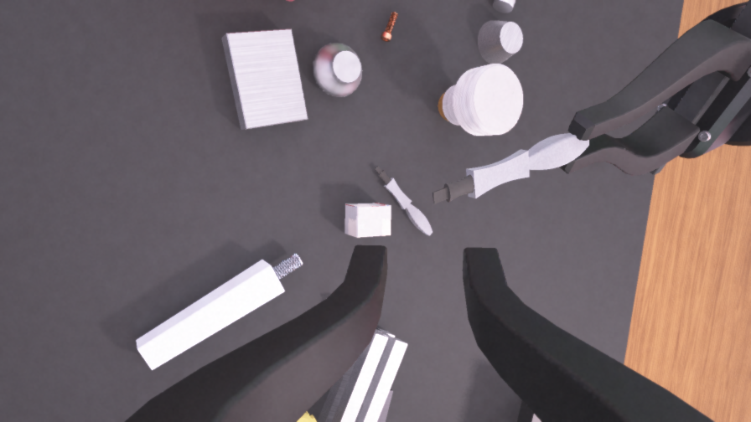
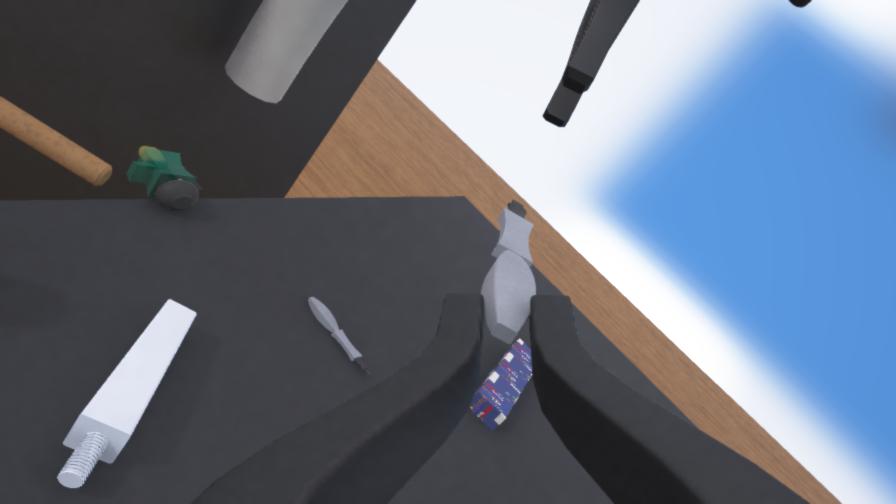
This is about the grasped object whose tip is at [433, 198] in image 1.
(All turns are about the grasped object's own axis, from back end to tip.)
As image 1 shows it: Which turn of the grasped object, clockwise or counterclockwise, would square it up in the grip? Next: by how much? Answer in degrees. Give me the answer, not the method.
clockwise, 30.3°
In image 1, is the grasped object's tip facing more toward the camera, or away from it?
toward
